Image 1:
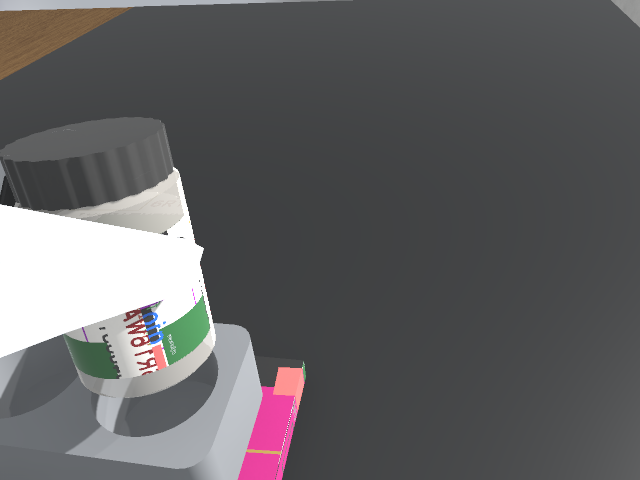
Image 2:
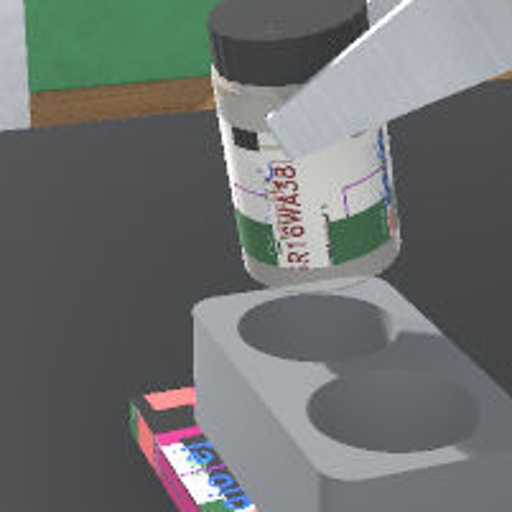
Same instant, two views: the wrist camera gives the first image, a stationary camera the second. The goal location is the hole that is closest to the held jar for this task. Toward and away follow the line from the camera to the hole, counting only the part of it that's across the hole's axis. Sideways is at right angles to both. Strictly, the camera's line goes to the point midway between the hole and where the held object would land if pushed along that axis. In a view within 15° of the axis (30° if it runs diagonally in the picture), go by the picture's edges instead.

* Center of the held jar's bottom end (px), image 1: (150, 354)
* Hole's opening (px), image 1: (155, 380)
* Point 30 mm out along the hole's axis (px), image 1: (130, 319)
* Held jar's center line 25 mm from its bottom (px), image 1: (130, 288)
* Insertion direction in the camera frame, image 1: [0.07, 0.79, 0.60]
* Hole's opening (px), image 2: (317, 326)
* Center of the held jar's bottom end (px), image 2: (323, 257)
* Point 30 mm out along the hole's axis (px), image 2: (319, 222)
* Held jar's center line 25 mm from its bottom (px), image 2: (310, 174)
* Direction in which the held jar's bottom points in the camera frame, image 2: [0.12, 0.86, 0.49]
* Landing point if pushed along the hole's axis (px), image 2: (322, 318)
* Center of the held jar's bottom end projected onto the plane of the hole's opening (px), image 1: (164, 389)
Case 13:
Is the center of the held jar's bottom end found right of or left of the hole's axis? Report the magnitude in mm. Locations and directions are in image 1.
1.5 mm right
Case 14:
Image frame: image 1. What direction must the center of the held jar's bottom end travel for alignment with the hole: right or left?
Left
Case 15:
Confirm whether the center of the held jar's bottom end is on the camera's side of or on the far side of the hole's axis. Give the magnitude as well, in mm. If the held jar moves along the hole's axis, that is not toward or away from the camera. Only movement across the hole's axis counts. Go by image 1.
5.5 mm to the camera's side
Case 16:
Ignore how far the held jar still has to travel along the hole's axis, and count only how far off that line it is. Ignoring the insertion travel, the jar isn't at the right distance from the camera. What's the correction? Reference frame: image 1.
Move it farther from the camera.
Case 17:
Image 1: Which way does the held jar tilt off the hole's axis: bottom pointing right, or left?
Left
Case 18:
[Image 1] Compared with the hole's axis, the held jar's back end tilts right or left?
Right
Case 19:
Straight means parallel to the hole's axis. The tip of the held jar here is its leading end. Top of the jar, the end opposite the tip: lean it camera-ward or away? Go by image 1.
Camera-ward
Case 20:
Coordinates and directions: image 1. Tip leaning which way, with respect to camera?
Toward the camera.
